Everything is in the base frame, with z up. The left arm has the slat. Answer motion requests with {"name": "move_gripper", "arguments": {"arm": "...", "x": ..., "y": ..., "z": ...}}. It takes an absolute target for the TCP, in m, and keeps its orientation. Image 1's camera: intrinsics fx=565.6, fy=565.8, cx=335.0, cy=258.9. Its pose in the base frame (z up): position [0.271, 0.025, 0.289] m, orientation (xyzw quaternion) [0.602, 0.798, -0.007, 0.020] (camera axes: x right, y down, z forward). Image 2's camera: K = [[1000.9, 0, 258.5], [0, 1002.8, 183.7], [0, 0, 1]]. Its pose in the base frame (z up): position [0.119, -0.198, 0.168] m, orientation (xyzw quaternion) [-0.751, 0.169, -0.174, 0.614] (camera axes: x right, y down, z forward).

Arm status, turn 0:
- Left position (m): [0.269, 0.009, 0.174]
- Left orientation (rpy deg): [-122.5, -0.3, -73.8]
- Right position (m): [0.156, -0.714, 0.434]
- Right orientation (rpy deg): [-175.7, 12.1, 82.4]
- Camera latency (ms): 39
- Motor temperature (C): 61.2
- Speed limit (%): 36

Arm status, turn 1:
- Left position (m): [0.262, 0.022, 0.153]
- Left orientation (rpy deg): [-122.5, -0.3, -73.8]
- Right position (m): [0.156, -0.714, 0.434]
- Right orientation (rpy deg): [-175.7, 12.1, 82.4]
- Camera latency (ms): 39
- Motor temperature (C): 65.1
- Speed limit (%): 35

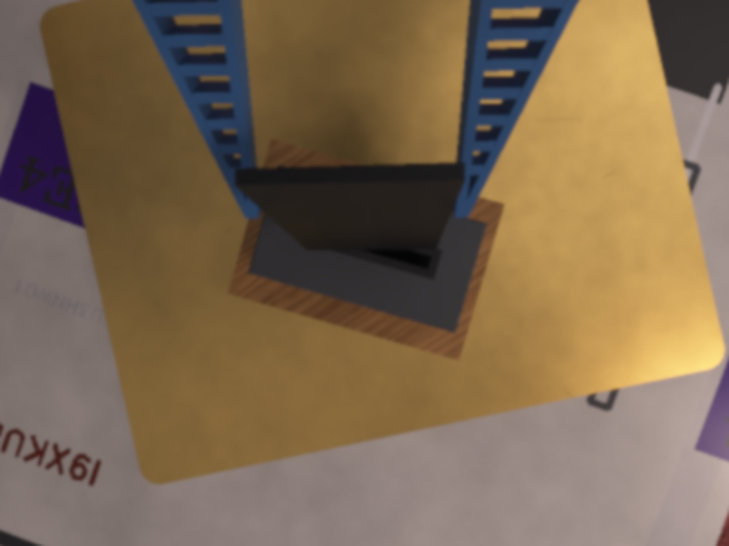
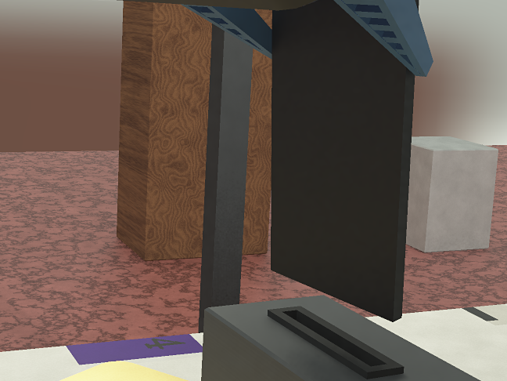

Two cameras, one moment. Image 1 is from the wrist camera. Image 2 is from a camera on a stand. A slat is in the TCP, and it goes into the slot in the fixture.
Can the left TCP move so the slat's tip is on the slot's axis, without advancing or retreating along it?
{"name": "move_gripper", "arguments": {"arm": "left", "x": 0.262, "y": 0.022, "z": 0.153}}

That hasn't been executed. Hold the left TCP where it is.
{"name": "move_gripper", "arguments": {"arm": "left", "x": 0.262, "y": 0.022, "z": 0.153}}
